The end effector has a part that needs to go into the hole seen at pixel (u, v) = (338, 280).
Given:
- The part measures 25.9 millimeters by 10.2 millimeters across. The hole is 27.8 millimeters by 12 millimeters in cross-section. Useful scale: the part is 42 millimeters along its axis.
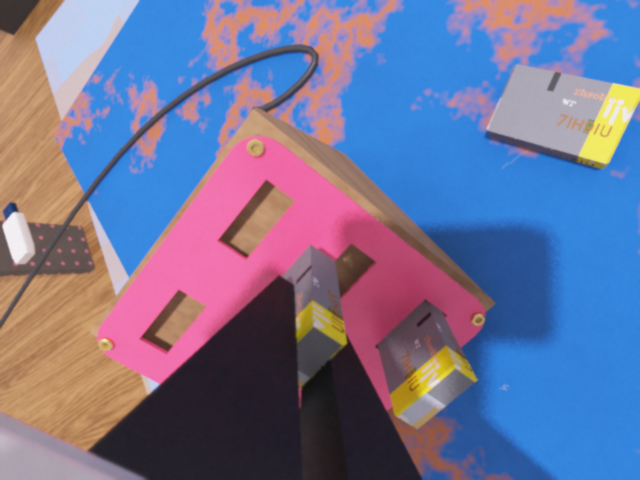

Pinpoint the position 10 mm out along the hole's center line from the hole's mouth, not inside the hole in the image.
[340, 295]

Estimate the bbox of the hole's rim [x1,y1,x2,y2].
[301, 243, 377, 314]

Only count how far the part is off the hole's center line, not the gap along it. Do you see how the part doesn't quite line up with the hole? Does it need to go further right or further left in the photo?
It needs to go further right.

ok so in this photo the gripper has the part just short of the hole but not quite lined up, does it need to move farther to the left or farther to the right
farther to the right

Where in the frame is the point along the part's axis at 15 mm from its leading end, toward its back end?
[297, 305]

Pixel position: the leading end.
[297, 279]

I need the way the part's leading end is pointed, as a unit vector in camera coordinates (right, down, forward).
[-0.03, -0.41, 0.91]

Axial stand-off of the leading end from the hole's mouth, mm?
10.1 mm

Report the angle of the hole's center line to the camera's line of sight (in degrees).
31

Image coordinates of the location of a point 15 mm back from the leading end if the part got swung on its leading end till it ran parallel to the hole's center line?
[297, 305]

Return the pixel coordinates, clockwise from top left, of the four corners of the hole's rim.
[351, 243], [377, 262], [326, 314], [301, 297]

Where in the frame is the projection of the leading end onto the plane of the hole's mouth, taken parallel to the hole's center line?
[298, 265]

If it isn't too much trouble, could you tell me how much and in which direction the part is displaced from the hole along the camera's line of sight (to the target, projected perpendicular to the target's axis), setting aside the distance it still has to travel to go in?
7.1 mm toward the camera

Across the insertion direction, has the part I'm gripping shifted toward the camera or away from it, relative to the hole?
It has shifted toward the camera.
